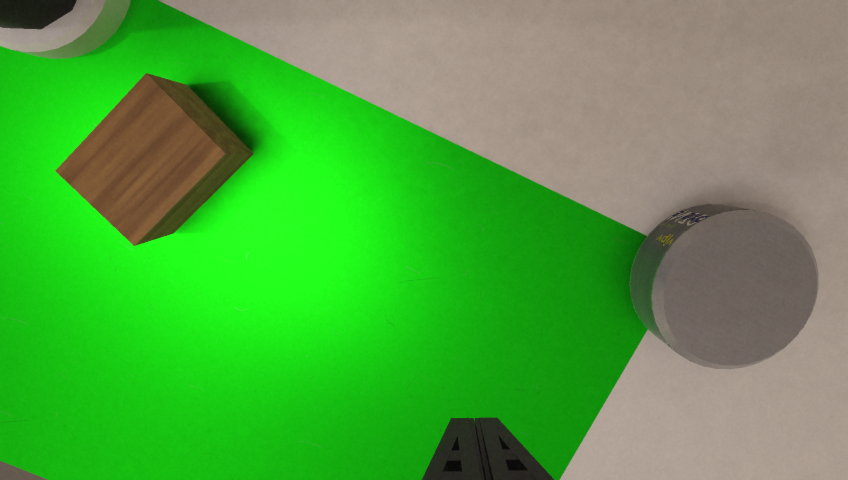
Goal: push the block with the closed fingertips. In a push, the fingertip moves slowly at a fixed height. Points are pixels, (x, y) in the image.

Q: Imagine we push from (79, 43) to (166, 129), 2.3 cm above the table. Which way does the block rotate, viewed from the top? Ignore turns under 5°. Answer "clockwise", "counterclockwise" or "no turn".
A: clockwise
